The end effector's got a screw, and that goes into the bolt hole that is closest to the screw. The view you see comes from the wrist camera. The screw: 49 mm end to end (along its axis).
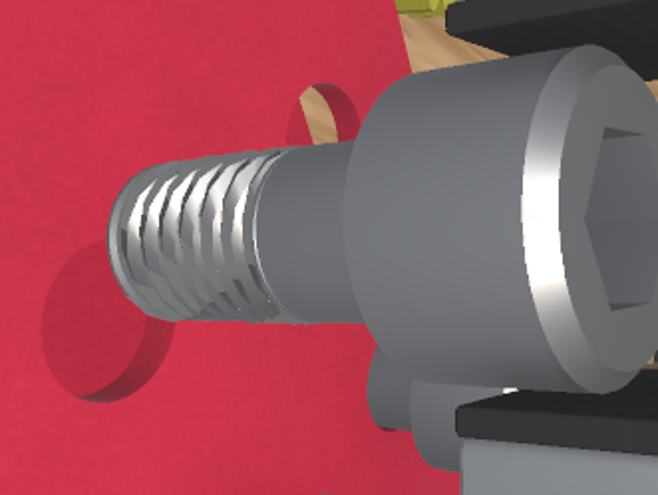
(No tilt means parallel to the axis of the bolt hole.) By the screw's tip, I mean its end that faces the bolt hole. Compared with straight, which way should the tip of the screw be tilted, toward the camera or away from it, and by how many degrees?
Toward the camera, 6.1°
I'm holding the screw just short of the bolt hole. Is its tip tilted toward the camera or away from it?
Away from the camera.
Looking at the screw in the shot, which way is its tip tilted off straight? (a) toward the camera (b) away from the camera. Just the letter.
b
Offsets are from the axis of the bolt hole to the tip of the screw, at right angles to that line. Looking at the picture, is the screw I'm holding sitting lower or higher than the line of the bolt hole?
higher
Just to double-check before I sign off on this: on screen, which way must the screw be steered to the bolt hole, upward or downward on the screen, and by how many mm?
Downward, 9 mm
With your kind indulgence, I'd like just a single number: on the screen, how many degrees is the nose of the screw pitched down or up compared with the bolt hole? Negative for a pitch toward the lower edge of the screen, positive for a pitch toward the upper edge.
-4.7°
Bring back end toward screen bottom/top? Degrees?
Toward screen bottom, 4.7°
